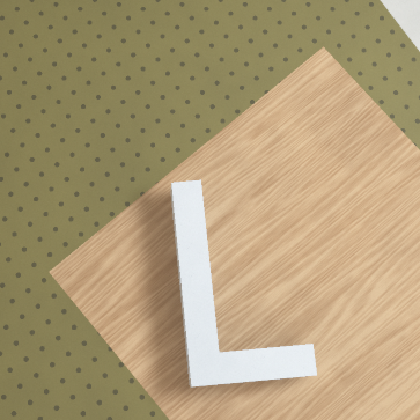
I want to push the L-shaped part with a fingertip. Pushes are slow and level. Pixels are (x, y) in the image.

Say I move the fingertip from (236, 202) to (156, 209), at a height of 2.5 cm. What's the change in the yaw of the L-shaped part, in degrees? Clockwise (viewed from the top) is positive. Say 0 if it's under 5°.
-22
